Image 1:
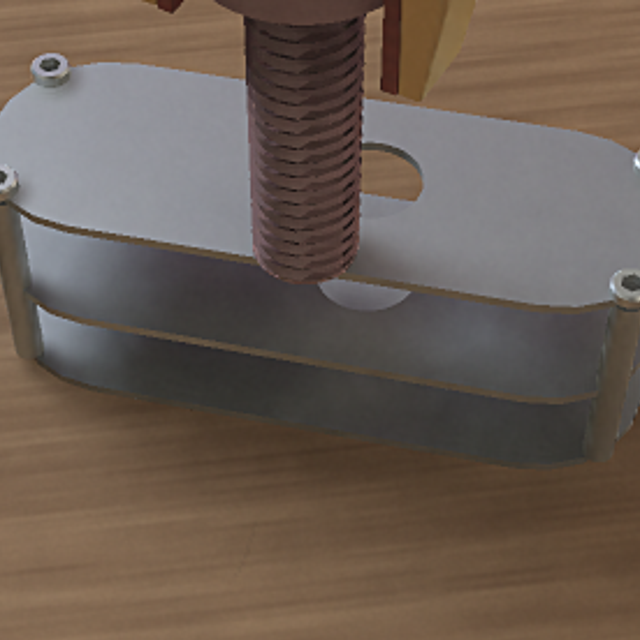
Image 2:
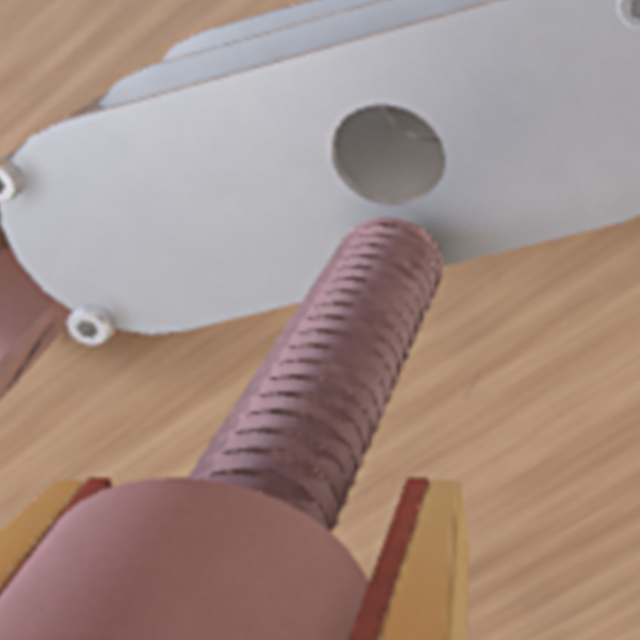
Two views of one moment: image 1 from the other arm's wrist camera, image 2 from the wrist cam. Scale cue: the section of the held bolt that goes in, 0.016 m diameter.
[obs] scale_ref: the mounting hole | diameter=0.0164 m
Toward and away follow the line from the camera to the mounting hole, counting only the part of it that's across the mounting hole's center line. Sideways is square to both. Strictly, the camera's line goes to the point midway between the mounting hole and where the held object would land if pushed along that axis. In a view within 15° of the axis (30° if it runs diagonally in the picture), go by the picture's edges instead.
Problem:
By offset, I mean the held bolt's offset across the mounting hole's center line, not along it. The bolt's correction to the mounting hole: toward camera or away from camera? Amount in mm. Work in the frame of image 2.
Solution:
Toward camera, 15.5 mm.

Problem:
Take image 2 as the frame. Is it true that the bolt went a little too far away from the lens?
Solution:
Yes

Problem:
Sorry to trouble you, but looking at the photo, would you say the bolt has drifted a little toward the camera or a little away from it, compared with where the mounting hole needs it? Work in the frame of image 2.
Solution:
away

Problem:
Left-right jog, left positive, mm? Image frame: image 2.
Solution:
8.1 mm
